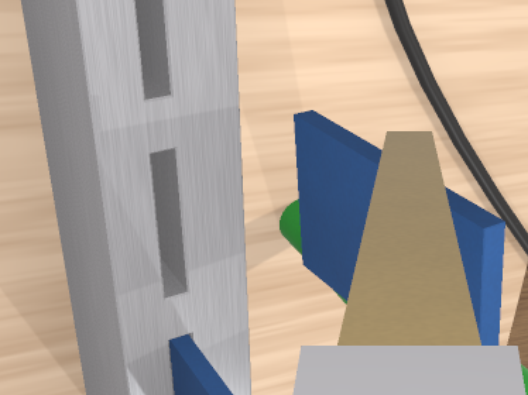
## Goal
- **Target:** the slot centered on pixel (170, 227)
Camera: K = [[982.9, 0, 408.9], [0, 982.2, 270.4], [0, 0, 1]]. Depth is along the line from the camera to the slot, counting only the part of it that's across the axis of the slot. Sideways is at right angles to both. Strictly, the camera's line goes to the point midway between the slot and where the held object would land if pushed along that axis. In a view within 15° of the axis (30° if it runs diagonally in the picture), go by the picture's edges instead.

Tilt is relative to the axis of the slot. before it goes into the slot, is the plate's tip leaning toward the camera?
no
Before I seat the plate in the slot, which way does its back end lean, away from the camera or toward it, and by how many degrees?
Toward the camera, by 4.0 degrees.
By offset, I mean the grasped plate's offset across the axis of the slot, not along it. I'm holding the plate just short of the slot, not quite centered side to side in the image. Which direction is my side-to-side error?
Rightward.
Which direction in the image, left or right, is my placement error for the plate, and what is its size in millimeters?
Right, 25.6 mm
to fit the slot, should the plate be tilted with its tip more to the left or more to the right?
right
